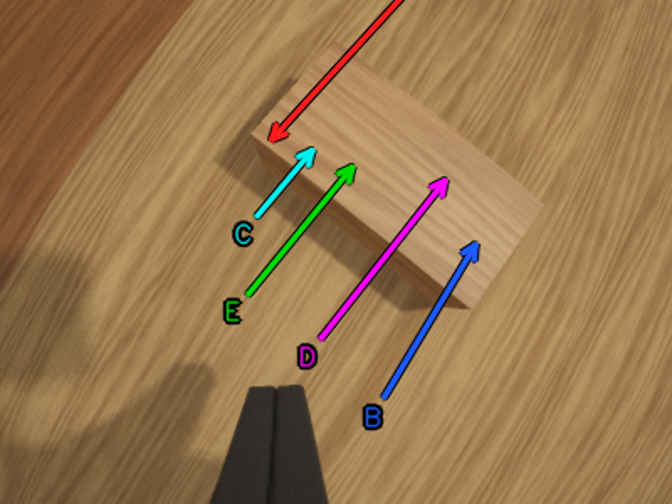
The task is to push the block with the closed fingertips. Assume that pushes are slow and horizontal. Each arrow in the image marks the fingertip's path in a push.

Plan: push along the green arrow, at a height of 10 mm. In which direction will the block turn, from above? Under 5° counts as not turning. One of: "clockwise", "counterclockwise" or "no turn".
clockwise
